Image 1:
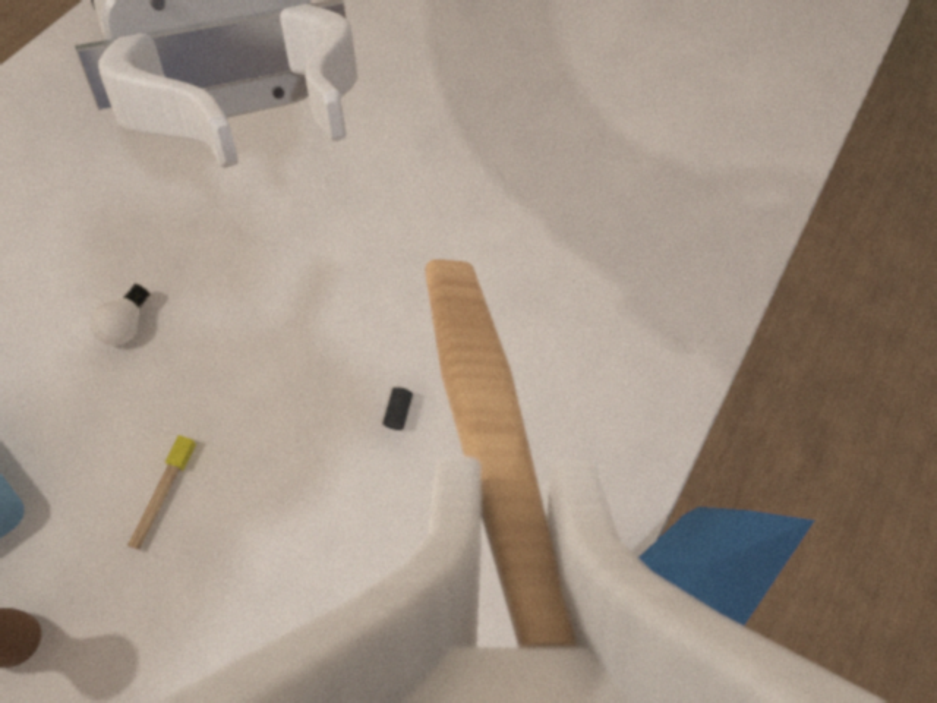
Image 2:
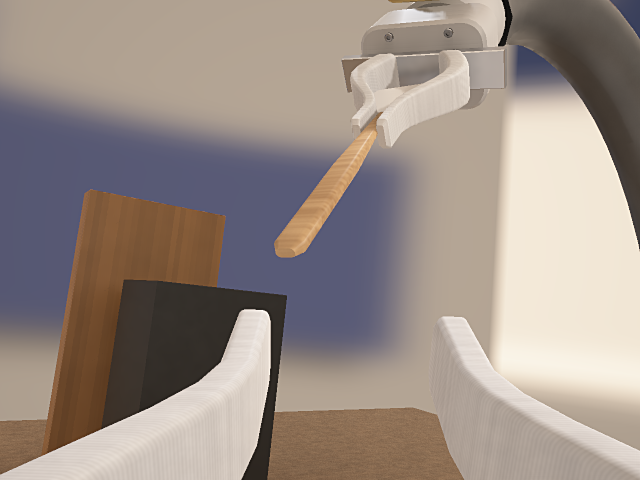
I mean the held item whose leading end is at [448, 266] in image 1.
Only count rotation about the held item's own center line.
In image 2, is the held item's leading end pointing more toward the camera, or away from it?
Toward

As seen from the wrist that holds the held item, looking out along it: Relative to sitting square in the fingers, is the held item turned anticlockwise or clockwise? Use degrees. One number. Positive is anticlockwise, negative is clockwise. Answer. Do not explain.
-5

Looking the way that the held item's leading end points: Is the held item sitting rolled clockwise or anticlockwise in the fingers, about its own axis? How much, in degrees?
5° clockwise

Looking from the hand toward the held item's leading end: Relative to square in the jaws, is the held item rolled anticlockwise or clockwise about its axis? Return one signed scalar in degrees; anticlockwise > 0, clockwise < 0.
-5
